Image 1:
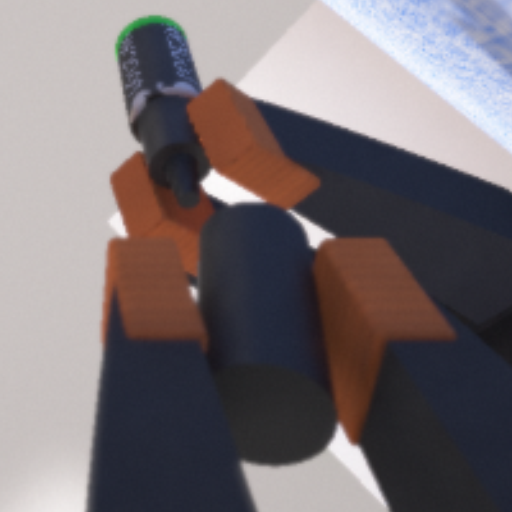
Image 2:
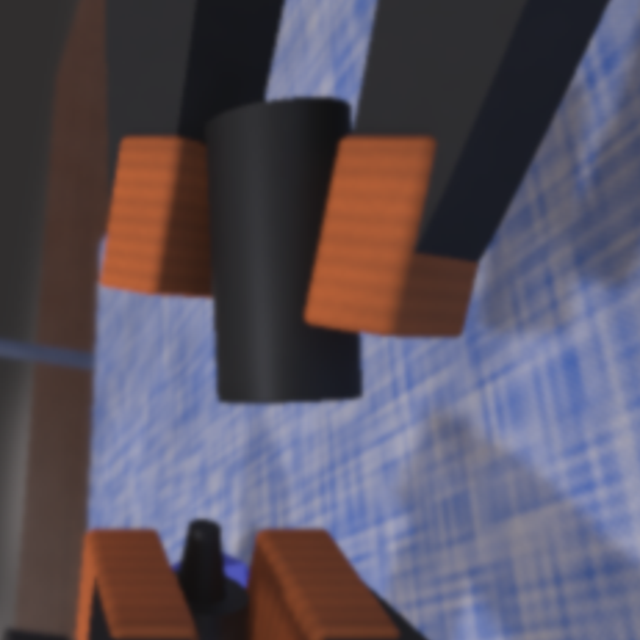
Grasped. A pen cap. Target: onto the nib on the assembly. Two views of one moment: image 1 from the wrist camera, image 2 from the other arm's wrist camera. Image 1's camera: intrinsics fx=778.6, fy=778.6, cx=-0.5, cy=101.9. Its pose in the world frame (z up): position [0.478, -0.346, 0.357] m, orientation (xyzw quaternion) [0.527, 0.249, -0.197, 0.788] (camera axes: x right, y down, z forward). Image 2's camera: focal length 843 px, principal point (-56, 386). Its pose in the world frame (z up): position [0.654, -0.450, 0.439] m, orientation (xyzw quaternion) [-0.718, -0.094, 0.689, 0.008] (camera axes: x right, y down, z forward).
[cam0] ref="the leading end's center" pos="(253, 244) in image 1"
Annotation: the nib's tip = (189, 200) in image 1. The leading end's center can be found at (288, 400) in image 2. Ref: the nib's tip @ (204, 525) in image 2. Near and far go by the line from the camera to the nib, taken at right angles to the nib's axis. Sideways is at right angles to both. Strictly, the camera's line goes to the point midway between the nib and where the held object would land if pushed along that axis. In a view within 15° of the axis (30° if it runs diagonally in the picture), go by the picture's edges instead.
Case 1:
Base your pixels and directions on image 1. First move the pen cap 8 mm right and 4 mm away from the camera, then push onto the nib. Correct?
No. That move goes the wrong way. Tilt the pen cap's rear end 8.9° right and 12.3° away from the camera, pivoting on its leading end. Shift the pen cap 8 mm left and 4 mm away from the camera. Then push it straight on.
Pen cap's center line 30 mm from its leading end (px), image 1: (260, 380)
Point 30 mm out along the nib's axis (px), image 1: (221, 330)
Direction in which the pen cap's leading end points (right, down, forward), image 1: [0.25, -0.43, 0.87]
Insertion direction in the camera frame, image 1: [0.03, -0.58, 0.82]
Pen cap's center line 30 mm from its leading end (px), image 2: (278, 165)
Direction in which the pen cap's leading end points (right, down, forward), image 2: [0.05, 1.00, 0.02]
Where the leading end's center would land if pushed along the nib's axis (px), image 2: (277, 526)
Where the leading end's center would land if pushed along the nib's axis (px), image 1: (230, 173)
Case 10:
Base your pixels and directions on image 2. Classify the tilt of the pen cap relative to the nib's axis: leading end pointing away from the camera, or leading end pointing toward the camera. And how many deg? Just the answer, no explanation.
Toward, 13.9°
